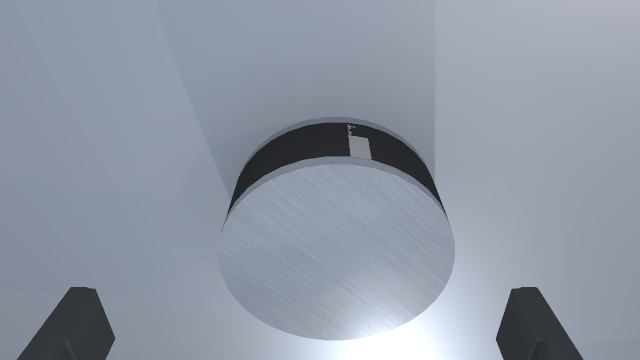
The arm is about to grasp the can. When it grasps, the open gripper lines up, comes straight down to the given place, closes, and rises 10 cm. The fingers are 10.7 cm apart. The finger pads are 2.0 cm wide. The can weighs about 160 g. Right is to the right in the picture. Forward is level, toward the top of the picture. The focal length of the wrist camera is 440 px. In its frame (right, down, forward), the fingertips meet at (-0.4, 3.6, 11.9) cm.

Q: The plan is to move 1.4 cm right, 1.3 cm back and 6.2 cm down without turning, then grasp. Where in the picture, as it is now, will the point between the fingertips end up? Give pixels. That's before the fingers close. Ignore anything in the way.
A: (345, 213)

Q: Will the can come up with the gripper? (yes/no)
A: yes

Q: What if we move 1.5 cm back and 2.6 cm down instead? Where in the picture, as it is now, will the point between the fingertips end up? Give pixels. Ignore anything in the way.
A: (307, 282)

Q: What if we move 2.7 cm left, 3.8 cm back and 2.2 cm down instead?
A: (233, 336)

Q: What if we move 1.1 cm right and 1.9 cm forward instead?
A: (347, 263)

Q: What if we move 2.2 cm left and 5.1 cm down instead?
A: (248, 203)

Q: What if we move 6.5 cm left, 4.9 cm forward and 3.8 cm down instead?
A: (76, 88)
